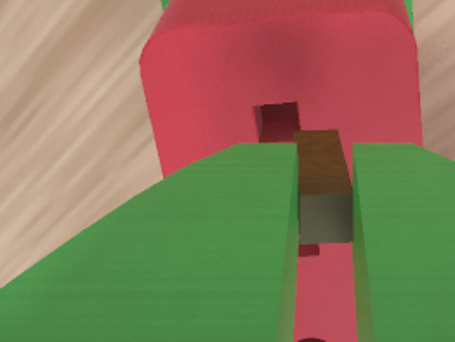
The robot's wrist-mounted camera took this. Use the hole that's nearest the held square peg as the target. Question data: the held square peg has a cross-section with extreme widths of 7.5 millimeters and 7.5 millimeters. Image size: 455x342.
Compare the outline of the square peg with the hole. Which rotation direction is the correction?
Counterclockwise
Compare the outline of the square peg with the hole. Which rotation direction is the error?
Clockwise
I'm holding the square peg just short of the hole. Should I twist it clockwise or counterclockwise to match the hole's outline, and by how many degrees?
Counterclockwise, 6.1 degrees.
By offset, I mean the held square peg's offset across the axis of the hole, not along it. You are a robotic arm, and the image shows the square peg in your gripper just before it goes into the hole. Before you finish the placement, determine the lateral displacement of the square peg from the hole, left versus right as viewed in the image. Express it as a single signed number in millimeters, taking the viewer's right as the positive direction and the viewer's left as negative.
+6.9 mm
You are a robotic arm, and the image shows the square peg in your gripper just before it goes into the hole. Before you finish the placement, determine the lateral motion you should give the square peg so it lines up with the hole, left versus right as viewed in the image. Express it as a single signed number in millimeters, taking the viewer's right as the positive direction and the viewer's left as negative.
-6.9 mm
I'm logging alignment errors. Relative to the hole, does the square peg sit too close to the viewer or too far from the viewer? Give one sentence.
It sits too far from the viewer.
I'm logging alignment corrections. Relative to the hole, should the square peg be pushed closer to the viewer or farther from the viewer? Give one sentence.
It should be pushed closer to the viewer.
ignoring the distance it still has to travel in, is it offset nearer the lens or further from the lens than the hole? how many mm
further from the lens, 0.6 mm
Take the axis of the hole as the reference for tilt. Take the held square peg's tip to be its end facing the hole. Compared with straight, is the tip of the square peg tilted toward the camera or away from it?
The tip is tilted 7.9° away from the camera.
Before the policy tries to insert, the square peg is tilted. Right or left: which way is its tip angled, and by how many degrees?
Left, 3.8 degrees
